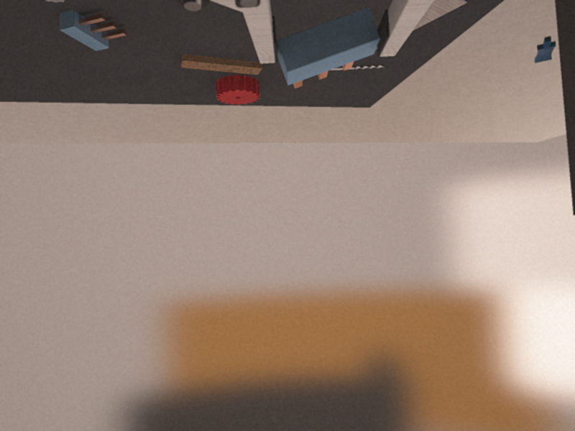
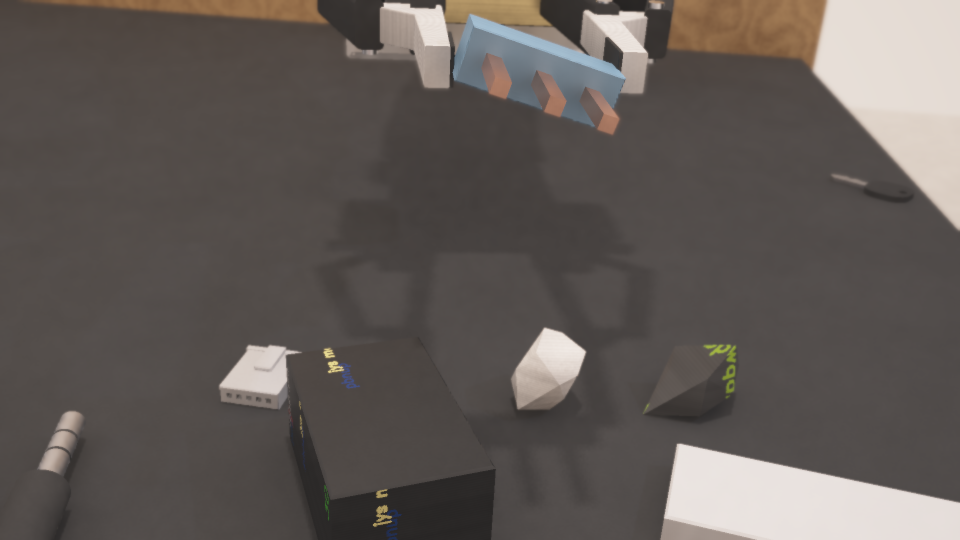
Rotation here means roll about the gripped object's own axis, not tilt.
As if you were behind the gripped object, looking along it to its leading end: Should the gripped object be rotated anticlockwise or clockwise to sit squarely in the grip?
clockwise
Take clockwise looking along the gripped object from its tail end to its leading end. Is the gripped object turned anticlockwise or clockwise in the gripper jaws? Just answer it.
anticlockwise
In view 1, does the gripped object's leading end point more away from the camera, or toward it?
away
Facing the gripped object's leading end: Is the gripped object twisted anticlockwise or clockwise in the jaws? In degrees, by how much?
17° clockwise
